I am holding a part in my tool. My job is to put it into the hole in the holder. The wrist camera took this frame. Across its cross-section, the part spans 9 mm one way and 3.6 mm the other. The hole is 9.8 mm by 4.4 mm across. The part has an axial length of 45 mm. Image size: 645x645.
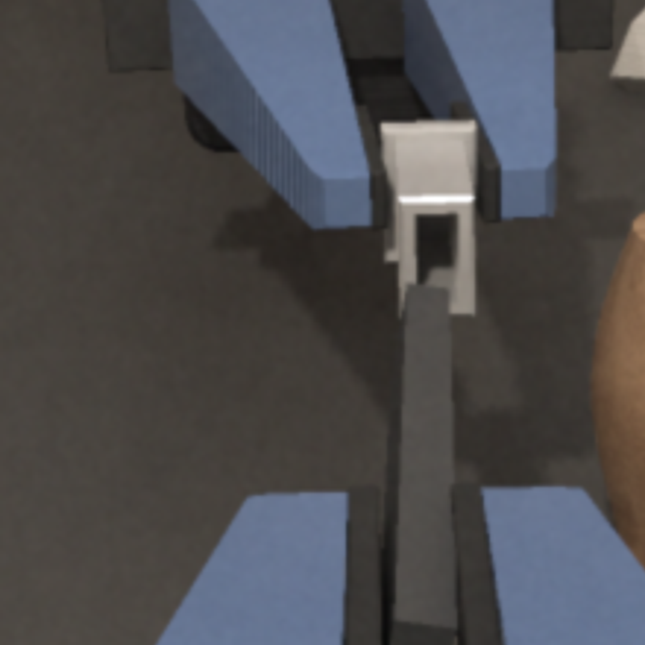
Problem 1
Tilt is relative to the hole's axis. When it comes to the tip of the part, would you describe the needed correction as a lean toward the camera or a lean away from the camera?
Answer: Away
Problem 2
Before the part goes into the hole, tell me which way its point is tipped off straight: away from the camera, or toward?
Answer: Toward
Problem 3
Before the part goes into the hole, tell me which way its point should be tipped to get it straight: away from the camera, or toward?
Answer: Away
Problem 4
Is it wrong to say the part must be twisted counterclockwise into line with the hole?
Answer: No
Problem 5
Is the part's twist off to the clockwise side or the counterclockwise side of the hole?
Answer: clockwise
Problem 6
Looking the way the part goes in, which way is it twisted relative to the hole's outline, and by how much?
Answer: Clockwise, 10°
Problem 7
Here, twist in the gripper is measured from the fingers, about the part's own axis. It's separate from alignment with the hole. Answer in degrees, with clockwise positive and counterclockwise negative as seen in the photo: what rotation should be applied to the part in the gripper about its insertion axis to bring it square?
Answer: -10°
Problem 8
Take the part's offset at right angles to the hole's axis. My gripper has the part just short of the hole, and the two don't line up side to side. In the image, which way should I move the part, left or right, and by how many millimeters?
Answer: Right, 2.2 mm
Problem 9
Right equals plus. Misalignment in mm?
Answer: -2.2 mm
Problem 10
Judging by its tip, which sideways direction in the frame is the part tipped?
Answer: Right
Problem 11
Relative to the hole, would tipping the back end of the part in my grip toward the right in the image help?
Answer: Yes
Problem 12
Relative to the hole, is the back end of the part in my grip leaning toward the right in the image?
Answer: No
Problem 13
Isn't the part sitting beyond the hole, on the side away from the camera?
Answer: No
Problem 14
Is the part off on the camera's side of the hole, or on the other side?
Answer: the camera's side
